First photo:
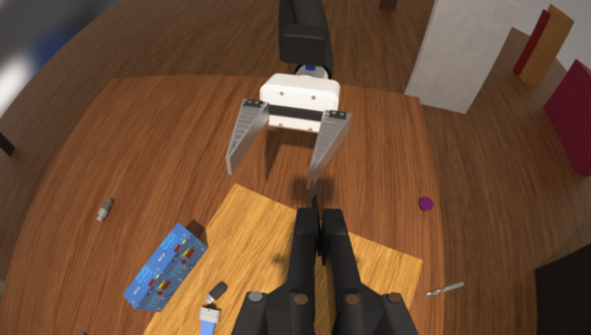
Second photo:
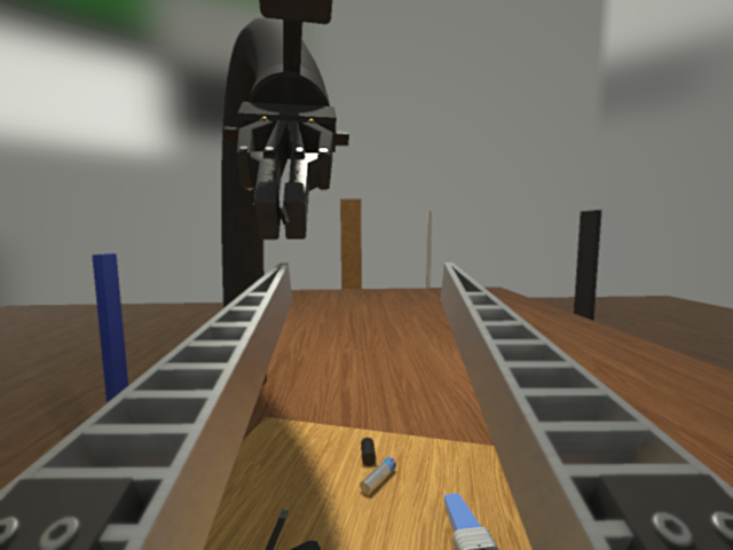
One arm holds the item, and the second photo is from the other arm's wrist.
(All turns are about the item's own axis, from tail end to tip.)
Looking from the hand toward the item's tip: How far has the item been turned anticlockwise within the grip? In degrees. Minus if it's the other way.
-18
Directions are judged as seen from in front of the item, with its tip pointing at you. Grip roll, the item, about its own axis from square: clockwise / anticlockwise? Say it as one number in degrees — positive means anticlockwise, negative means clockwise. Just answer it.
+18
